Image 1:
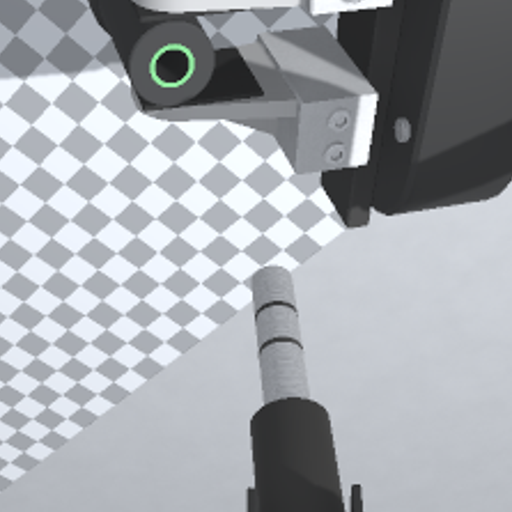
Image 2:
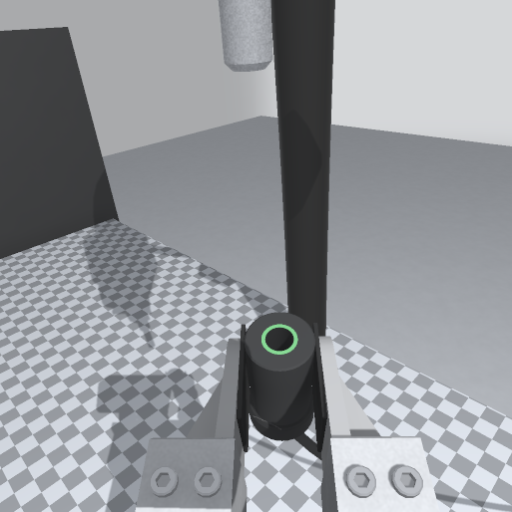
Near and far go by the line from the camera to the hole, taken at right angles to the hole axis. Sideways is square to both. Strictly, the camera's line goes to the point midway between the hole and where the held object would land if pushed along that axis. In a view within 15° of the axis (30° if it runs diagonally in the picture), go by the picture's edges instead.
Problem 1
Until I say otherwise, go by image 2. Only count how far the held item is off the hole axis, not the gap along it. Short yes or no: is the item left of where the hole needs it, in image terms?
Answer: Yes

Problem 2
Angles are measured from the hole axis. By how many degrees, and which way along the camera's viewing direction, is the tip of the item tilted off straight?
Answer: 13.3° toward the camera
